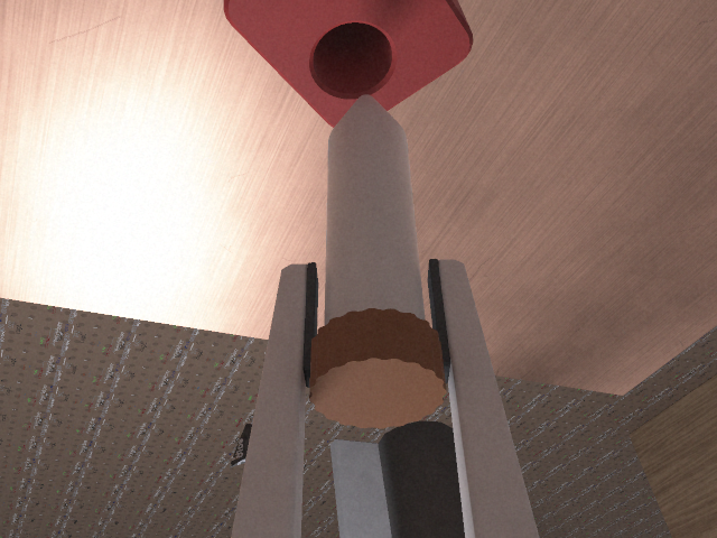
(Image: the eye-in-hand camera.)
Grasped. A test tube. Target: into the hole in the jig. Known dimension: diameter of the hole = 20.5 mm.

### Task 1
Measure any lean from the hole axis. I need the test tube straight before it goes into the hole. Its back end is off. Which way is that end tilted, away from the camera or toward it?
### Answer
Toward the camera.

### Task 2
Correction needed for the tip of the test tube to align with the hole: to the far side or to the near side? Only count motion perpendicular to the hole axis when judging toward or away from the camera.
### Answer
near side

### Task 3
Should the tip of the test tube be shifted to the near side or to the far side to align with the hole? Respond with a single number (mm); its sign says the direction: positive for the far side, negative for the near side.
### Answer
-4.6
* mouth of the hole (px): (353, 61)
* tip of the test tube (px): (366, 102)
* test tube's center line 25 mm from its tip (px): (368, 168)
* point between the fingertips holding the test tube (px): (372, 270)
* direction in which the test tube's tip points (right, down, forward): [-0.02, -0.75, 0.66]
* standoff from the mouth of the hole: 11.6 mm
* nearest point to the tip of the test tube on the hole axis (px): (359, 88)
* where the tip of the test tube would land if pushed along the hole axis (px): (360, 76)
